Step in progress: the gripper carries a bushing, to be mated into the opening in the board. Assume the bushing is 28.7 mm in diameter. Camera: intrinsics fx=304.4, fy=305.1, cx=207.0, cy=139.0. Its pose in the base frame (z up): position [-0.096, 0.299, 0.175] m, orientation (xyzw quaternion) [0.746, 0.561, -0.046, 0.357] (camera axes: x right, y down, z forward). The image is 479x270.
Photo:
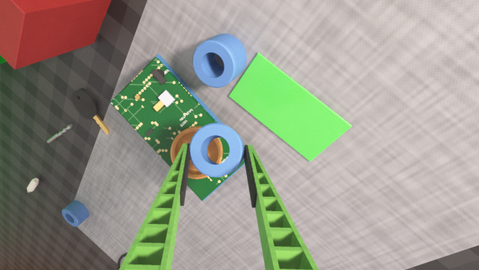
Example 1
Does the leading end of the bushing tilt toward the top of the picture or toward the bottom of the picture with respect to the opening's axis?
Down

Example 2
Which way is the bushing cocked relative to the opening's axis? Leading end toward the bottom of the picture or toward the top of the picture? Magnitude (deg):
Down, 10°

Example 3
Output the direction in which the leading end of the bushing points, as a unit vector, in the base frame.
[0.44, -0.43, -0.79]

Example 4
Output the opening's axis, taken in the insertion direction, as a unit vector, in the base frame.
[0.25, -0.51, -0.82]

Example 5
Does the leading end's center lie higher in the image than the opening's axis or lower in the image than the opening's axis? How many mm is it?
Higher, 5.6 mm

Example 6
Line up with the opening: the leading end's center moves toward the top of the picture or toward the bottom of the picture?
Down

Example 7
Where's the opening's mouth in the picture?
[196, 153]

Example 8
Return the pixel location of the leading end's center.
[220, 150]

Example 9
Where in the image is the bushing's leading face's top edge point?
[220, 126]

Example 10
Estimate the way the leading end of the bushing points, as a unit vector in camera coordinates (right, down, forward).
[0.19, 0.05, 0.98]

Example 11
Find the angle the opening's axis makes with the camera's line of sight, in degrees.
11°

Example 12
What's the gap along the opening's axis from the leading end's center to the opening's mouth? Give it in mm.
Hard to tell from nearly end-on: roughly 14 to 35 mm. A look from the side would settle it.
